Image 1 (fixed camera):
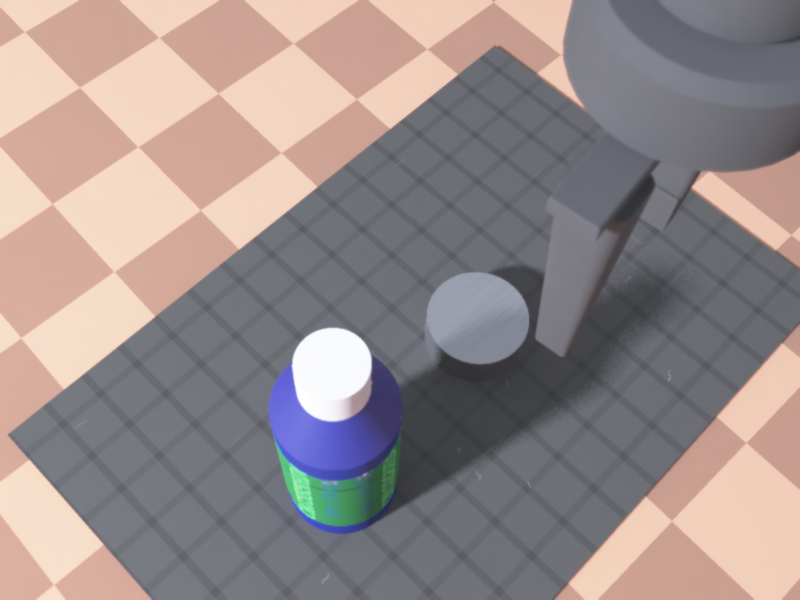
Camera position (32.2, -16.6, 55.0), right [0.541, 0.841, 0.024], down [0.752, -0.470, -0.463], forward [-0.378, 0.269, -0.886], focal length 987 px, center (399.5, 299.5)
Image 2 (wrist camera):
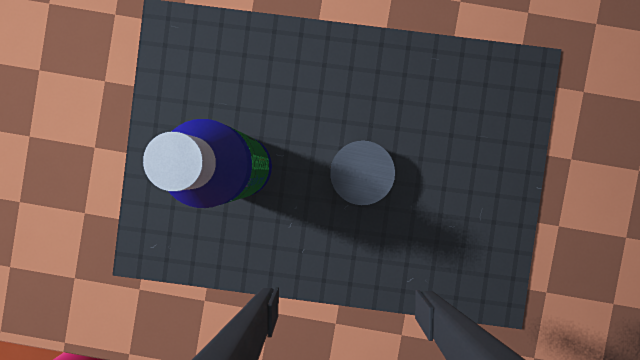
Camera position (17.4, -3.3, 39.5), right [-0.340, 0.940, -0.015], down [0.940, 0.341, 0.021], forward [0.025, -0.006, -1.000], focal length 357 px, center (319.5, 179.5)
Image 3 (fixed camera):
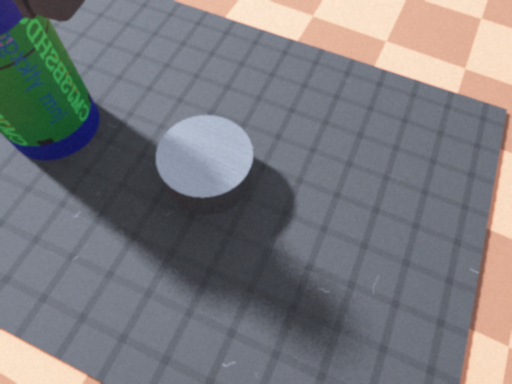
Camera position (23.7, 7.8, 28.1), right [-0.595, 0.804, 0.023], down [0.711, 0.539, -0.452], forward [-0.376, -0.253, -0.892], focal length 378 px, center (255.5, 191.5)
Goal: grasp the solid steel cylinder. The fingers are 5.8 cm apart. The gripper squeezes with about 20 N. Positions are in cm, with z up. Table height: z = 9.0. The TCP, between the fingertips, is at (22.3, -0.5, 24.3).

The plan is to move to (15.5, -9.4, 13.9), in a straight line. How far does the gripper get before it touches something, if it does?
About 7.2 cm

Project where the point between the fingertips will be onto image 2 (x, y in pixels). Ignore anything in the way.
(253, 118)
